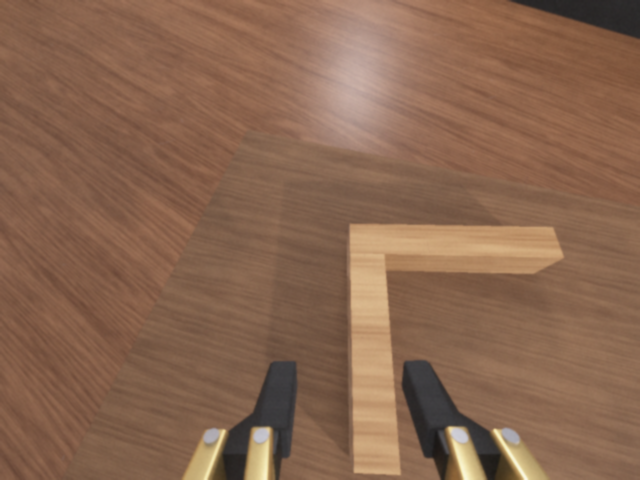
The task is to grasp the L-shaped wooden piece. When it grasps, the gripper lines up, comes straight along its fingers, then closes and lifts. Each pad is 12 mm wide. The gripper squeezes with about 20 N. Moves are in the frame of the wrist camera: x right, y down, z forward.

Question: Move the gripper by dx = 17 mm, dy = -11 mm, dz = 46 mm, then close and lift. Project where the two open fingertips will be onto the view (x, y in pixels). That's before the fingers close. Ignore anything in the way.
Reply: [332, 317] and [409, 317]

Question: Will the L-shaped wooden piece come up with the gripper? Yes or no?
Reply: Yes

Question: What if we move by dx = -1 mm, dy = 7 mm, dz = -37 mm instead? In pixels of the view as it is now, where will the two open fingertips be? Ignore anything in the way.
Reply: [284, 455] and [435, 455]

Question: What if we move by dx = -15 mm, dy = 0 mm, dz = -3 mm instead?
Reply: [260, 377] and [367, 377]
